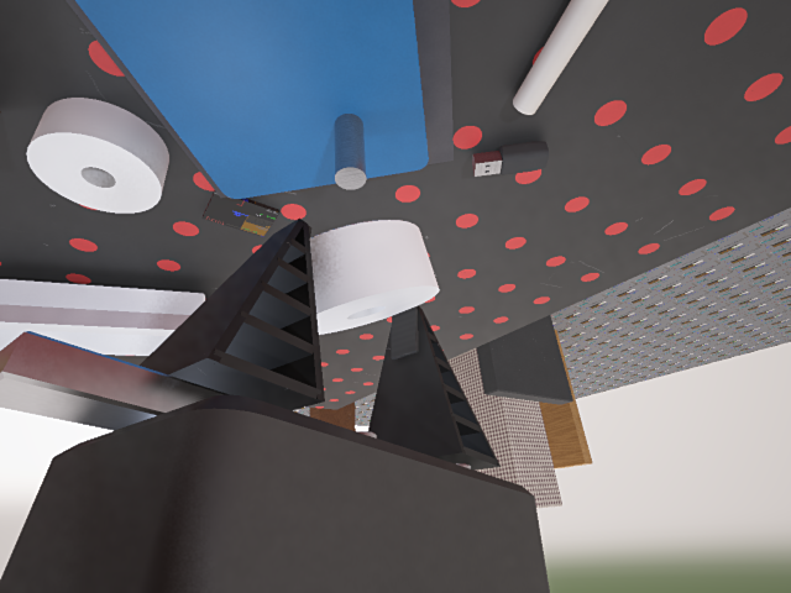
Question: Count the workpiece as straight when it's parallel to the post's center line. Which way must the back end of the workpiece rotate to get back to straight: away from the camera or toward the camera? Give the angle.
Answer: Toward the camera, 15°

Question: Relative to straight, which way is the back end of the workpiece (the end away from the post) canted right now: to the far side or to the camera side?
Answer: Far side

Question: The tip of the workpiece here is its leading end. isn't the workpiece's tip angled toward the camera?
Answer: yes

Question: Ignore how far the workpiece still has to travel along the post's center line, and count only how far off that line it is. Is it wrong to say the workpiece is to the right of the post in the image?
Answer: Yes

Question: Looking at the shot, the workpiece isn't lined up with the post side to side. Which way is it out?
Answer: Left

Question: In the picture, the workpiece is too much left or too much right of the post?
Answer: Too much left

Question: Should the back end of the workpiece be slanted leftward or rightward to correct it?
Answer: It should be slanted leftward.
